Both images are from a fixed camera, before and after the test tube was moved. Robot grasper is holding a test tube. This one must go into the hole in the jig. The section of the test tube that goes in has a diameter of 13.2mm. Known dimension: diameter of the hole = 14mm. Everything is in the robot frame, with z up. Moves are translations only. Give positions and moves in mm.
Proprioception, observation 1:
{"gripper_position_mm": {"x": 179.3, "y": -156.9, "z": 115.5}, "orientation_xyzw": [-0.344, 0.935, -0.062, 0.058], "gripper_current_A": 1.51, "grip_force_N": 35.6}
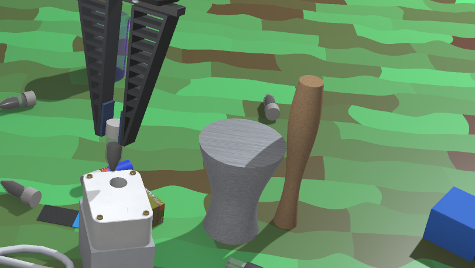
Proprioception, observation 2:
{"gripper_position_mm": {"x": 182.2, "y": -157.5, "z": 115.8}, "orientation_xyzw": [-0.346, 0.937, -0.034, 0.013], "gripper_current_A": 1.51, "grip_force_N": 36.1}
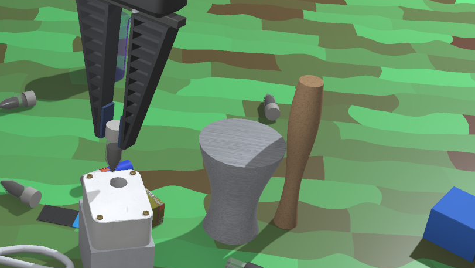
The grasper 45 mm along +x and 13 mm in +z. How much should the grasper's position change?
{"x": 45.0, "y": 0.0, "z": 13.0}
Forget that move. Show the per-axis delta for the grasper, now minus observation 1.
{"x": 2.9, "y": -0.6, "z": 0.3}
